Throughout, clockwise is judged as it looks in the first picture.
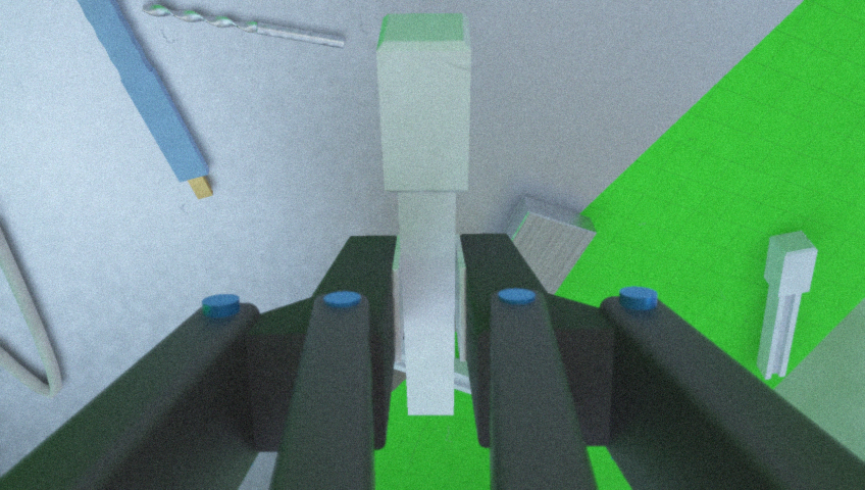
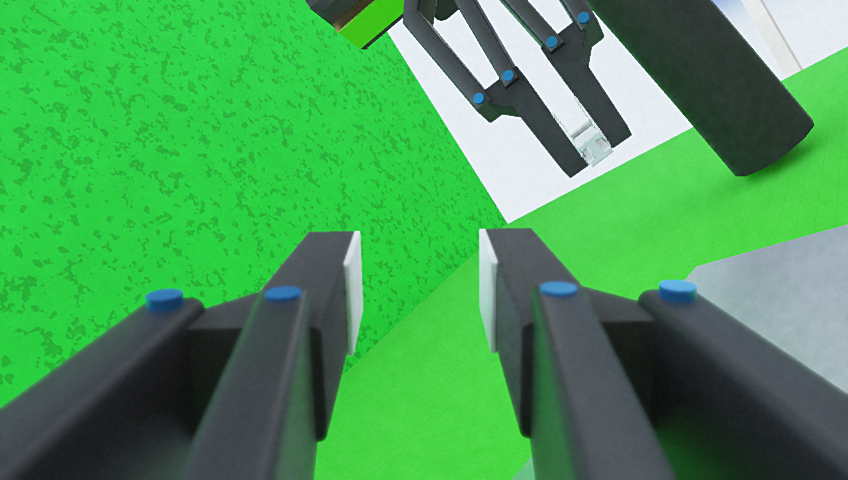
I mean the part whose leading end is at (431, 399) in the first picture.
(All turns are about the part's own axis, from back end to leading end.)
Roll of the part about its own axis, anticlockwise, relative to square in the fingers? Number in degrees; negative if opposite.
-1.8
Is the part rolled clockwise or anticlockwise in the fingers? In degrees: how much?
Clockwise, 1.8°
